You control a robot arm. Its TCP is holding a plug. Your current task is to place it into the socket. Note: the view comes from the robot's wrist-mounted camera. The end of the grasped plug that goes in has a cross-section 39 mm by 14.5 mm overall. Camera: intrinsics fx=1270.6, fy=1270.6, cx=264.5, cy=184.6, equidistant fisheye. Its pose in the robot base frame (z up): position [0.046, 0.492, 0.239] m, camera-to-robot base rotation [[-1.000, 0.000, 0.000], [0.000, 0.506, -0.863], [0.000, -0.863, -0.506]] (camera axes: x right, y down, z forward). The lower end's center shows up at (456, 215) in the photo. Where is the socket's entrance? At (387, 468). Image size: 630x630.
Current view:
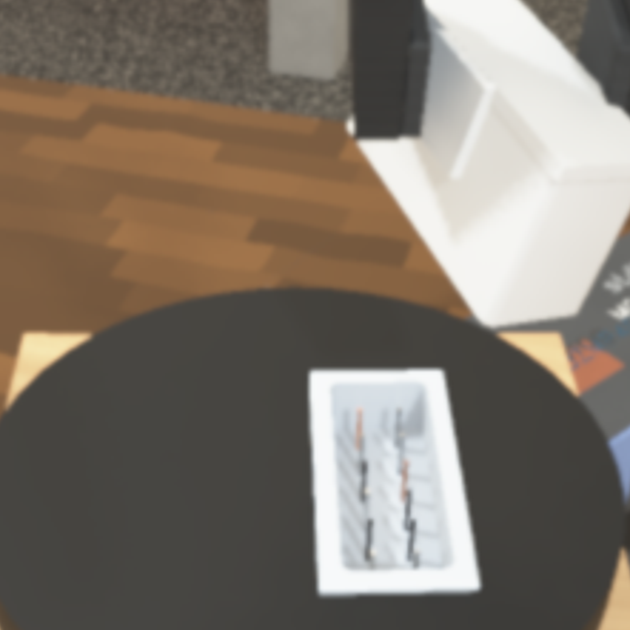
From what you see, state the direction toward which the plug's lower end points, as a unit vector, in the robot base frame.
[0.24, -0.11, -0.97]
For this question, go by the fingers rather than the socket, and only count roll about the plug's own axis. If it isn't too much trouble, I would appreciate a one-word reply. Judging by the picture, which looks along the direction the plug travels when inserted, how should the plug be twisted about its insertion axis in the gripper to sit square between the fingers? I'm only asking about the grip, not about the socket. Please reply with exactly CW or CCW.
CW
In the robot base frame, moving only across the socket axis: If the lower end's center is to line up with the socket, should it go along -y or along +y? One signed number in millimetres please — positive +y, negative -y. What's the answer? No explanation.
2.1
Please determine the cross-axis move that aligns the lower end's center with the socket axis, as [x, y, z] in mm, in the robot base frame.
[6.6, 2.1, 0.0]
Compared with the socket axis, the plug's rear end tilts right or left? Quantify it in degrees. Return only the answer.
15 degrees right
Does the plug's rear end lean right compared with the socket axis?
yes
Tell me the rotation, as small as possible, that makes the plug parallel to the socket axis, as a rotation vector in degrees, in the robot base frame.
[6, 14, 0]
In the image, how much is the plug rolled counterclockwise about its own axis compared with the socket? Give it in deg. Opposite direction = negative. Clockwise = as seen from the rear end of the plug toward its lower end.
23
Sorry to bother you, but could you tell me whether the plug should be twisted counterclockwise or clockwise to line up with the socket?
Clockwise
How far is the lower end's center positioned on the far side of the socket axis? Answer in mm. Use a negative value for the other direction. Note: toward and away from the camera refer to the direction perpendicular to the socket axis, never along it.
3.1
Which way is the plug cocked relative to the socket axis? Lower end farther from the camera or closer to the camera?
farther
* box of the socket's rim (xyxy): [329, 380, 456, 571]
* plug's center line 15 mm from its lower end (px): (496, 119)
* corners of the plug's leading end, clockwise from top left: (343, 124), (433, 121), (580, 315), (483, 329)
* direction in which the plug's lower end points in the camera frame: [-0.24, 0.78, 0.58]
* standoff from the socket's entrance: 41.3 mm
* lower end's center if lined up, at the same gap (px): (406, 224)
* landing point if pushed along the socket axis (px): (432, 457)
